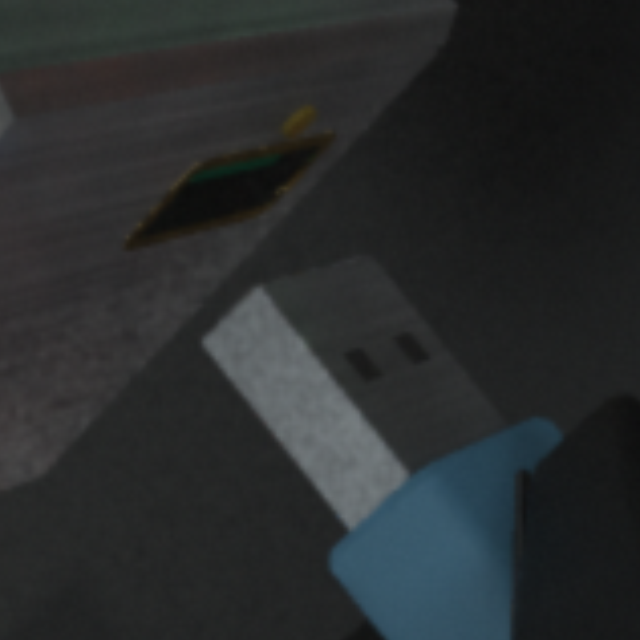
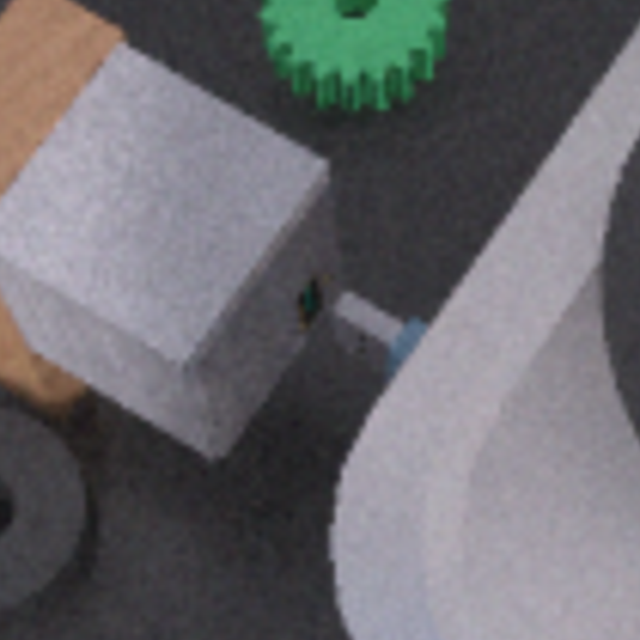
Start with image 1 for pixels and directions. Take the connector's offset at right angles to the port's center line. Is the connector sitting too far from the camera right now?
No
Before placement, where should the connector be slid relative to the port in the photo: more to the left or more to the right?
It should be slid more to the right.
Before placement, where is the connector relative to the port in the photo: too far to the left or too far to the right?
It's too far to the left.
